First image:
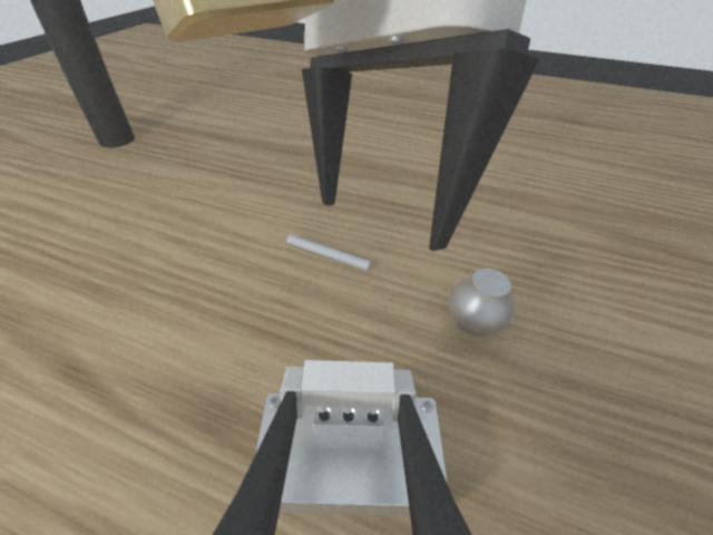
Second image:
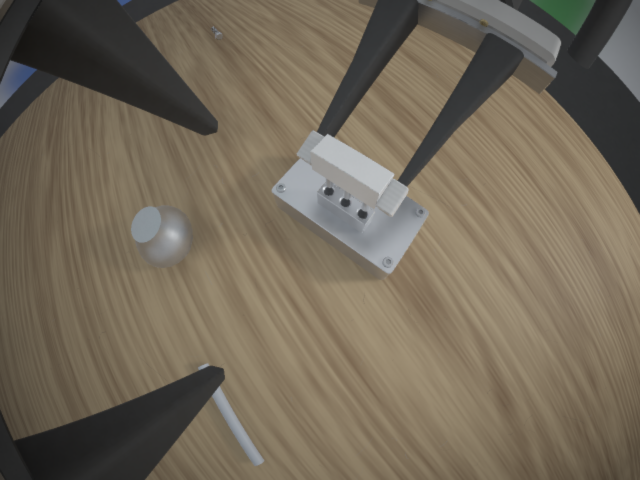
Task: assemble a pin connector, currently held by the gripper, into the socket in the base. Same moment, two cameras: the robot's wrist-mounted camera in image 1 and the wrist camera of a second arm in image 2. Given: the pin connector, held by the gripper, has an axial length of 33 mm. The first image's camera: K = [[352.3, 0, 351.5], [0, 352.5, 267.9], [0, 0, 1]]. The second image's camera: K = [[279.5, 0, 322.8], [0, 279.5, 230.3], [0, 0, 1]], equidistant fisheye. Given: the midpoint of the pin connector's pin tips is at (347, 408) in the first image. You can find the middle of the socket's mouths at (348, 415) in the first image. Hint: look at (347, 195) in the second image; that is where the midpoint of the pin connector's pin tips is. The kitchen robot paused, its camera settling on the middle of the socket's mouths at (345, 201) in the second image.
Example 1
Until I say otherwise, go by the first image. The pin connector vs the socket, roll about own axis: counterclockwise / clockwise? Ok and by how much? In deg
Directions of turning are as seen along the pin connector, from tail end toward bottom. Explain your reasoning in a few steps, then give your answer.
Across its bottom, its midline runs from (317, 407) to (377, 409)
Matched to the socket, that would run from (317, 407) to (377, 409)
So it's rolled about 0°
=> 0°
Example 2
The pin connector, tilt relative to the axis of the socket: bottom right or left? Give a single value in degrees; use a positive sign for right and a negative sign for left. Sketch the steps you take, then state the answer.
Bottom at (347, 408)
30 mm back along its center line: (348, 378)
If it were straight, that would be at (348, 378)
The difference has a component of 0.3 px right
At about 2.42 px/mm, that's 0.3 / 2.42 = 0.1 mm
Its tail end leans asin(0.1 / 30) = 0° that way
=> 0
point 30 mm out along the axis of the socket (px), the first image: (349, 387)
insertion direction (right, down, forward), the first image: [-0.02, 0.69, 0.72]
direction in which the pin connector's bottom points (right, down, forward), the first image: [-0.02, 0.69, 0.72]
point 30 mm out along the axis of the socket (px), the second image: (349, 174)
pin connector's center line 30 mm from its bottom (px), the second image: (351, 165)
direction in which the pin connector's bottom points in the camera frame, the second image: [0.01, 0.34, 0.94]
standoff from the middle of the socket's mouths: 8.5 mm
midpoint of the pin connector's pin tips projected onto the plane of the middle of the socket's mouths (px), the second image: (346, 202)
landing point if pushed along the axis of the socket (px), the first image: (347, 415)
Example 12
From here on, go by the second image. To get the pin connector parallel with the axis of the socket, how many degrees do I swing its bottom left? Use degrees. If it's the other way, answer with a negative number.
0
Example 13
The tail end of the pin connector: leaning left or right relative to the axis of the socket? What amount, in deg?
0°
